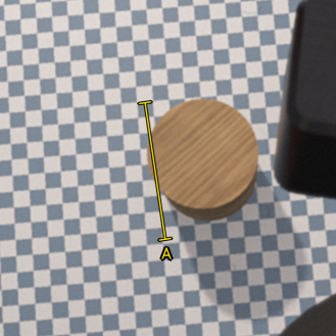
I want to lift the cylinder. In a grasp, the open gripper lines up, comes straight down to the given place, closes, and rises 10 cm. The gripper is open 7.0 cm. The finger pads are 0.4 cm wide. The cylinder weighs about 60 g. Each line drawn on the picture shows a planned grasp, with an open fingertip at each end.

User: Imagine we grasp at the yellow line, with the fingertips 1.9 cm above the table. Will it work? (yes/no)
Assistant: no
